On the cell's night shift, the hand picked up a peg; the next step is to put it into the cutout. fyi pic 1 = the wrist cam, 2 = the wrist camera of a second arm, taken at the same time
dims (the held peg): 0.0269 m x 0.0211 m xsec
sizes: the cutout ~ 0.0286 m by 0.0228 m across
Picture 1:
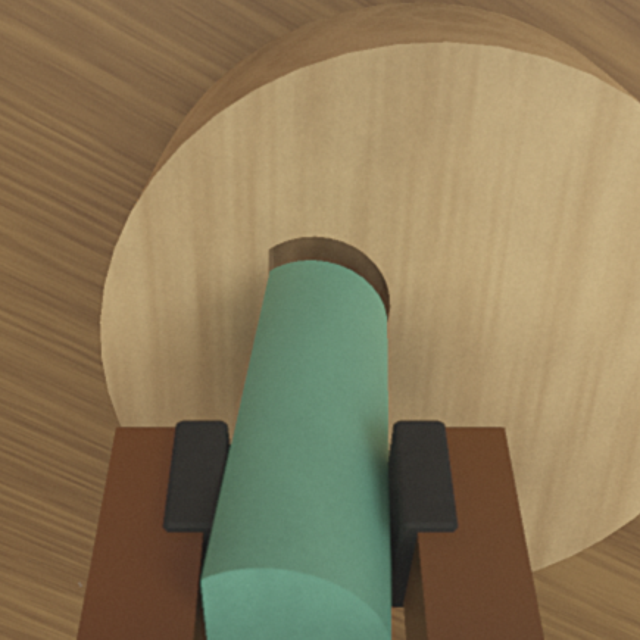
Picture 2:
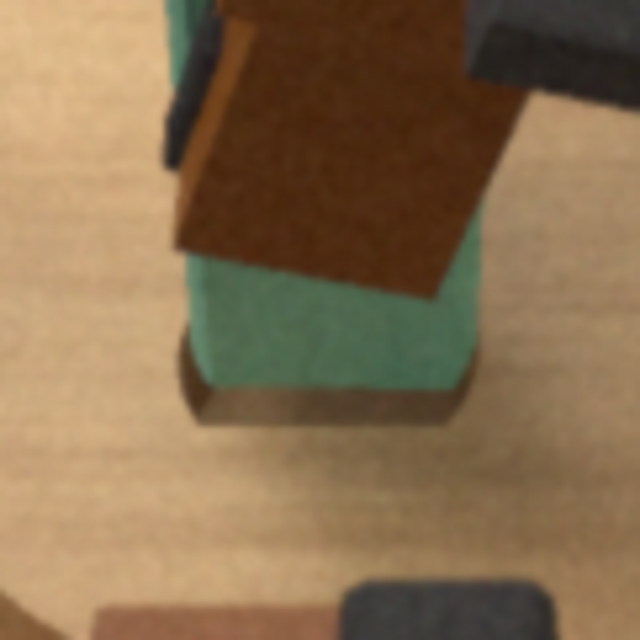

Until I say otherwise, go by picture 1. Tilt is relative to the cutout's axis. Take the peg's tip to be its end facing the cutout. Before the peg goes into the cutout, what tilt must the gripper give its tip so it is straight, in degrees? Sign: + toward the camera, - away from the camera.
-3°
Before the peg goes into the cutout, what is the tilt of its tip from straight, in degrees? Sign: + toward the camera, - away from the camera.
+3°
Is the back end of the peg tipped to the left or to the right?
left
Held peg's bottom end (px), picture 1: (313, 324)
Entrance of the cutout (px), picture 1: (314, 305)
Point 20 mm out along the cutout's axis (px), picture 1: (311, 364)
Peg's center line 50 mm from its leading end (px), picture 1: (287, 536)
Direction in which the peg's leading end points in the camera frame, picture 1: [0.07, -0.52, 0.85]
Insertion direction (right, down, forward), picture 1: [0.02, -0.47, 0.88]
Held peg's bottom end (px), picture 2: (334, 318)
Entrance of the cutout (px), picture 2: (328, 352)
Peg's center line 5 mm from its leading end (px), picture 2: (334, 287)
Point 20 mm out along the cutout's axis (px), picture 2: (313, 219)
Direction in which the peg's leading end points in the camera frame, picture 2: [-0.10, 0.63, 0.77]
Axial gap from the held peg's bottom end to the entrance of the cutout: 5.4 mm
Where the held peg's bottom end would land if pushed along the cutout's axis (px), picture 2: (338, 352)
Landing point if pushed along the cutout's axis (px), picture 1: (313, 310)
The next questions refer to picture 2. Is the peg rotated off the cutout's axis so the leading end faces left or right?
Left
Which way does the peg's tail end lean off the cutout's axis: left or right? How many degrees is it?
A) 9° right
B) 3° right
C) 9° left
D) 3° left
B
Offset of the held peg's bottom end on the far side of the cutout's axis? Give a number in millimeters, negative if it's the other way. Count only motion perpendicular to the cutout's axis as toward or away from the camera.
-0.2
